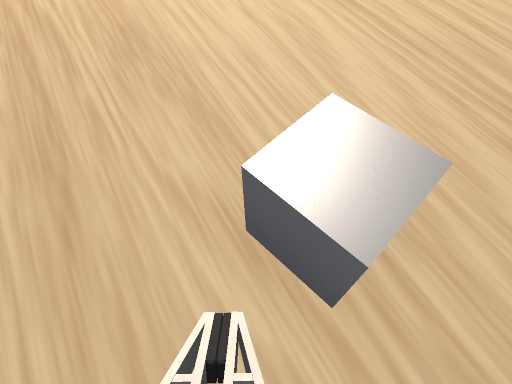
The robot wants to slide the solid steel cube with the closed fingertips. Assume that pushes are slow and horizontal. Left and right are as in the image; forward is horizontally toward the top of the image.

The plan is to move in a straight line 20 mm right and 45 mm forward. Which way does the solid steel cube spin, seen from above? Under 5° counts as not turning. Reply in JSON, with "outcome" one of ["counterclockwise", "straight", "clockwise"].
{"outcome": "clockwise"}

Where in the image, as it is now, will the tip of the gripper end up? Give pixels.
(282, 193)

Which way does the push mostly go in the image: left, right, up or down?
up

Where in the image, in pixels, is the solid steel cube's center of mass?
(332, 202)

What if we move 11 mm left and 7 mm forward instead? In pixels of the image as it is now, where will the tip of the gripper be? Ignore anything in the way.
(190, 299)

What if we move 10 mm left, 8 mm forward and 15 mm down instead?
(201, 305)
